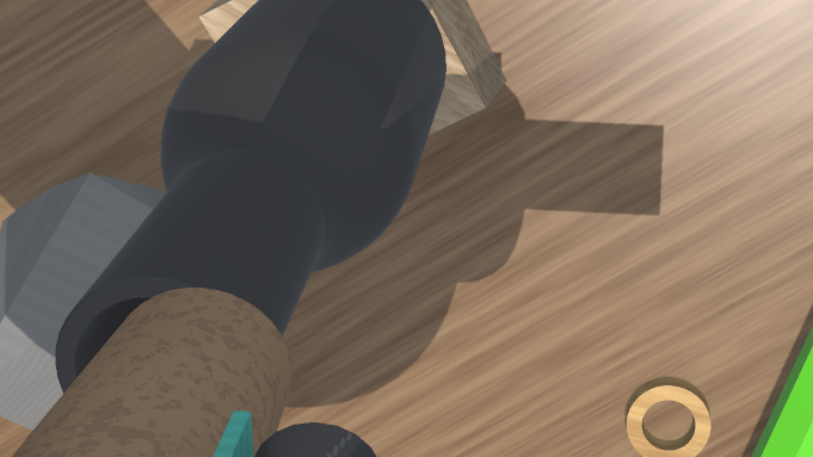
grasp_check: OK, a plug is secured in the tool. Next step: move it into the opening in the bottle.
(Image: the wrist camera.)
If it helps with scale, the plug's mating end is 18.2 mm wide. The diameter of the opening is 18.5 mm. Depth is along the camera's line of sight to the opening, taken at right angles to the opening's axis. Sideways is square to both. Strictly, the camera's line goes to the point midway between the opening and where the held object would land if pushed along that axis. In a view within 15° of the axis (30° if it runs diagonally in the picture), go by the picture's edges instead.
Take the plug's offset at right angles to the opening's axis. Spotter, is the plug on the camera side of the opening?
Yes
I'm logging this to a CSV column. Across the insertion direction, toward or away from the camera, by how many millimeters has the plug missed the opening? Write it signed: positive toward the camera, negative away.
20.7
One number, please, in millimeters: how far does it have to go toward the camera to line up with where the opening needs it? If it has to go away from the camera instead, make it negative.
-20.7 mm
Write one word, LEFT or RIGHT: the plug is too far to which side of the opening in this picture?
RIGHT
